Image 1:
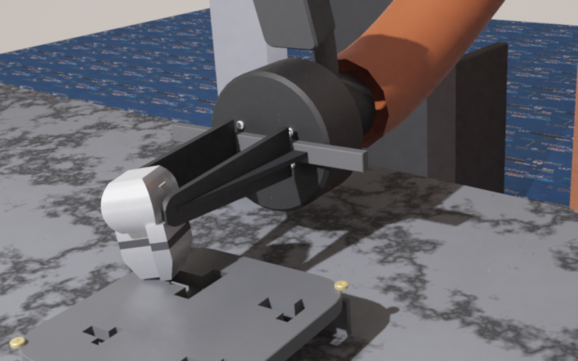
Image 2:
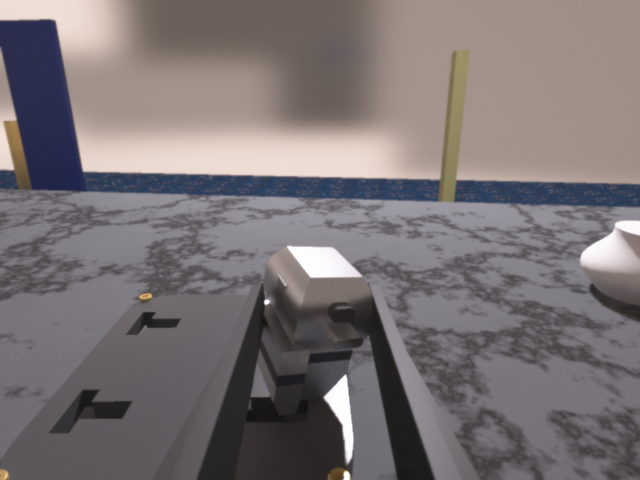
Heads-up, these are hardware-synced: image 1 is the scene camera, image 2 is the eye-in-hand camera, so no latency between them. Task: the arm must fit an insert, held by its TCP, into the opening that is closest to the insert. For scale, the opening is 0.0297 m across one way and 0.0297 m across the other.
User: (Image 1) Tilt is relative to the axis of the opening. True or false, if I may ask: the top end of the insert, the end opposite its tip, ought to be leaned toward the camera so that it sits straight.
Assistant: True
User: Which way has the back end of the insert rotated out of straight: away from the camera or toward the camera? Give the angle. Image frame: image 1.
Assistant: Away from the camera, 8°
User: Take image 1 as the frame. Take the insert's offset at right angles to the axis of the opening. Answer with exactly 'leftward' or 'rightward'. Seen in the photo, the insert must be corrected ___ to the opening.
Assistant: rightward
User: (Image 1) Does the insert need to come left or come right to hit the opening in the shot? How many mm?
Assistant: Right, 11.3 mm
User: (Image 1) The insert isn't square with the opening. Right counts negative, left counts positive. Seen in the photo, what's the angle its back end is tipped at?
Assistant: 7°
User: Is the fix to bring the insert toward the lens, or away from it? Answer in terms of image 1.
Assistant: Toward the lens, 4.1 mm.
